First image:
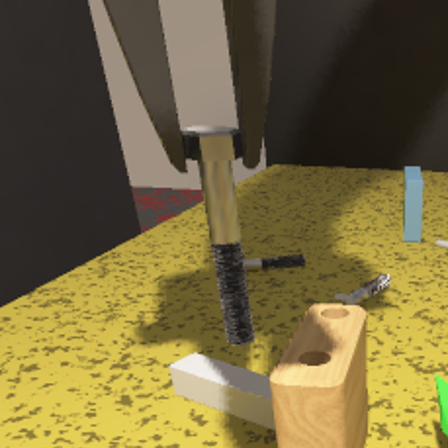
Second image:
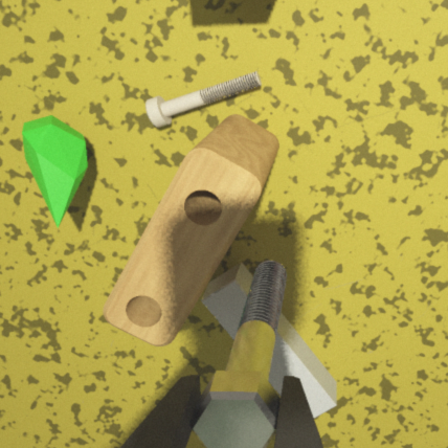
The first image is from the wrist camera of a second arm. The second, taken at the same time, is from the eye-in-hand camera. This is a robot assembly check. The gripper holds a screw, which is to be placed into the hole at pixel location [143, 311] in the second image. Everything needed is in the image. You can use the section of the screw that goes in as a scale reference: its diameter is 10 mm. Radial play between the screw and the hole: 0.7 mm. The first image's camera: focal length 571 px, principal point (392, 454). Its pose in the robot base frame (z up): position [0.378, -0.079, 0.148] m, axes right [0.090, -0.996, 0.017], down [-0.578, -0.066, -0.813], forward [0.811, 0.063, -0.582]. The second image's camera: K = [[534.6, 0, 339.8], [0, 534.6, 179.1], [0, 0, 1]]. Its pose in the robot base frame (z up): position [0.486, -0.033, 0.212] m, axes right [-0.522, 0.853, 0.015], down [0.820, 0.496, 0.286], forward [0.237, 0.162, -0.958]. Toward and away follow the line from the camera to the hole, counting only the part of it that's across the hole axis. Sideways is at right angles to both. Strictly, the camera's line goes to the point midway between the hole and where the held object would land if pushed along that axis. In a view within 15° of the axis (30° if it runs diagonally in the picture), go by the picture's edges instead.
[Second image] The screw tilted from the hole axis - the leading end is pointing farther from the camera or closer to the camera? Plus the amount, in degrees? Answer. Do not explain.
0.0°
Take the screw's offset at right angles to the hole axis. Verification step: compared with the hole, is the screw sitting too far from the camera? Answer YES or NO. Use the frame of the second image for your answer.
NO
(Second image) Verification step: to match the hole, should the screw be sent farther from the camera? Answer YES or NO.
YES
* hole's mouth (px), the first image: (335, 313)
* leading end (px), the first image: (240, 340)
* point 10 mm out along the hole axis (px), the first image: (334, 288)
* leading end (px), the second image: (271, 274)
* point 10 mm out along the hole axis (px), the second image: (132, 328)
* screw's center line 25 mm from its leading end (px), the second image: (260, 317)
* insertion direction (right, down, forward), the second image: [-0.01, -0.29, 0.96]
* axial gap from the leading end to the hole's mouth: 1 mm
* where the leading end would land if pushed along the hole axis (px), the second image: (271, 271)
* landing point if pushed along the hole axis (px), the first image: (241, 344)
